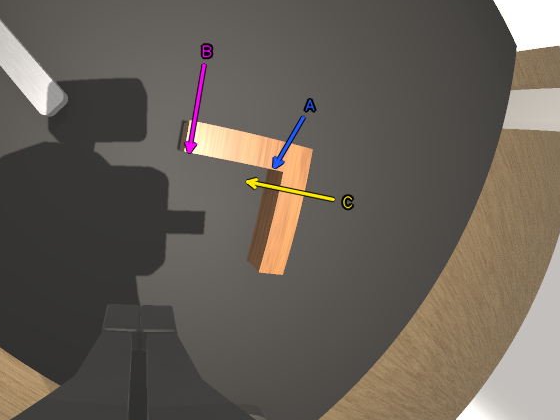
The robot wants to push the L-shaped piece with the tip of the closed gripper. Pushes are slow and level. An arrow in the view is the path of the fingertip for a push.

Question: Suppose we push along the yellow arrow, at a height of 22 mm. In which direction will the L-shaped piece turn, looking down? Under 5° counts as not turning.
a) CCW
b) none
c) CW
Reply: b

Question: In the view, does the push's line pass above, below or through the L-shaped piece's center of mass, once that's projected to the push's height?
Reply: Through it

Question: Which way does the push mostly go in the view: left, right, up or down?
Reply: left

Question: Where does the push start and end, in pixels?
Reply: From (333, 199) to (247, 181)
